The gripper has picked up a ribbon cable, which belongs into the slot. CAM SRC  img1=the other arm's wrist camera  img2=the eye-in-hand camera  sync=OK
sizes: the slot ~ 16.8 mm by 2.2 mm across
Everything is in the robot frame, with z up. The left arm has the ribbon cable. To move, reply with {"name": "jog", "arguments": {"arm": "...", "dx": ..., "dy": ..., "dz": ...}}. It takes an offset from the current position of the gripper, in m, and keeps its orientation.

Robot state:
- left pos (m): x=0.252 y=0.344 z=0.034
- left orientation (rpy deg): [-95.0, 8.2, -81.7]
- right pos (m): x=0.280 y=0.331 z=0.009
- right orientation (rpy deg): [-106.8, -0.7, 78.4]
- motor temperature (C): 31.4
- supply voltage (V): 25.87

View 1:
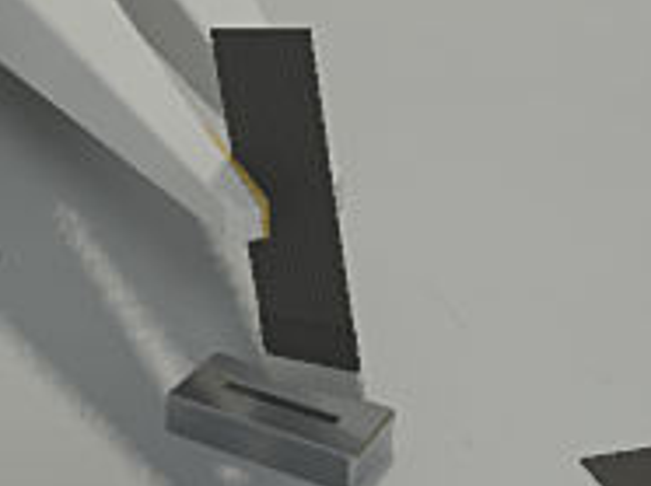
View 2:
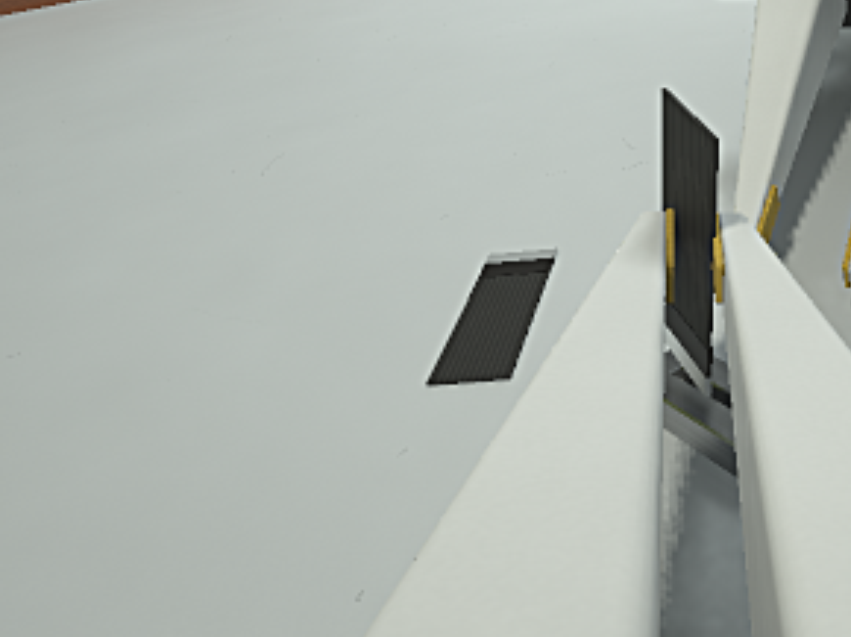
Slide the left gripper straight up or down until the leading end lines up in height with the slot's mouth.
{"name": "jog", "arguments": {"arm": "left", "dx": 0.000, "dy": 0.000, "dz": -0.003}}
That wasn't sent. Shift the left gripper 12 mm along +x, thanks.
{"name": "jog", "arguments": {"arm": "left", "dx": 0.012, "dy": 0.000, "dz": 0.000}}
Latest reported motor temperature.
31.4 C
